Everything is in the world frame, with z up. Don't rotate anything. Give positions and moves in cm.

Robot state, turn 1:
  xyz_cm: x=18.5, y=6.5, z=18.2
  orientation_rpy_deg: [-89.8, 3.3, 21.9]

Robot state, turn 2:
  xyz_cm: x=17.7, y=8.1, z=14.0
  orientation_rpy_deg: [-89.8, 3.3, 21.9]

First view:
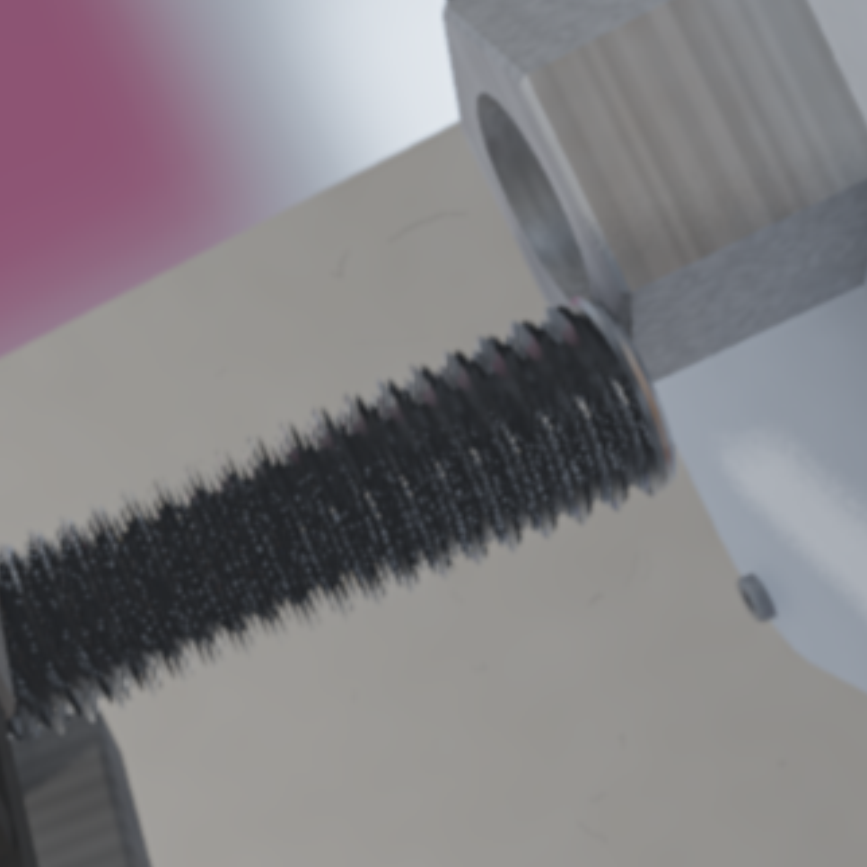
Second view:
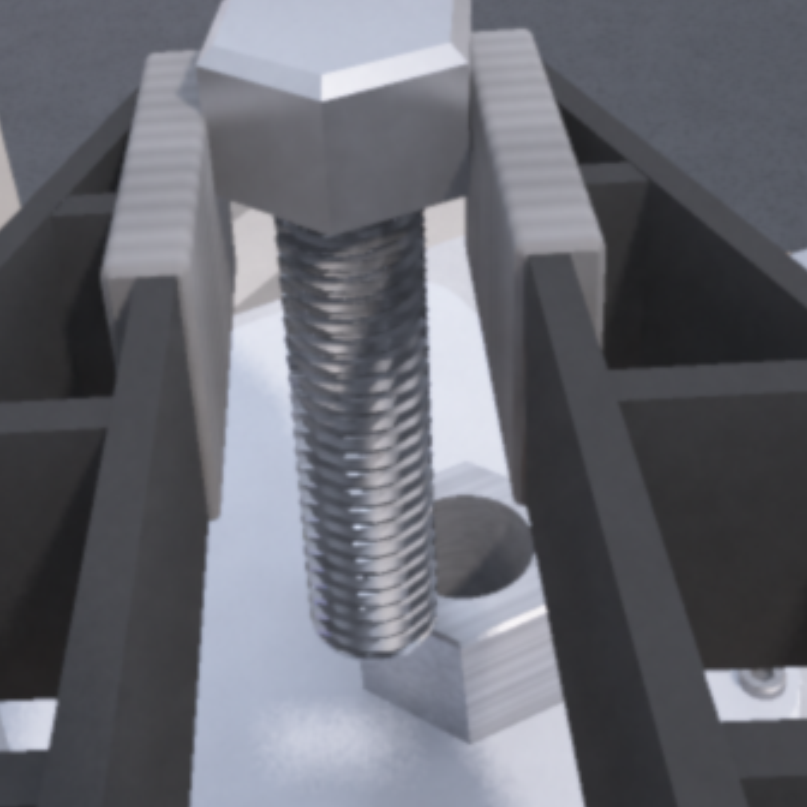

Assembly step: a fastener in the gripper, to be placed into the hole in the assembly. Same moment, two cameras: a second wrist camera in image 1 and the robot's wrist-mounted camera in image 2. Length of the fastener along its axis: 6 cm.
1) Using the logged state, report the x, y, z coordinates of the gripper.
x=17.7, y=8.1, z=14.0

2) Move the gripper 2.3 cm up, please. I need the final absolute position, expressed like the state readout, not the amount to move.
x=17.7, y=8.1, z=16.3

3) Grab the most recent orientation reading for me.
[-89.8, 3.3, 21.9]

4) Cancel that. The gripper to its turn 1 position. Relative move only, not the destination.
x=0.8, y=-1.6, z=4.2

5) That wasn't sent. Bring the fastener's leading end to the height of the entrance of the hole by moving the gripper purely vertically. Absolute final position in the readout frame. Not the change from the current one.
x=17.7, y=8.1, z=14.0
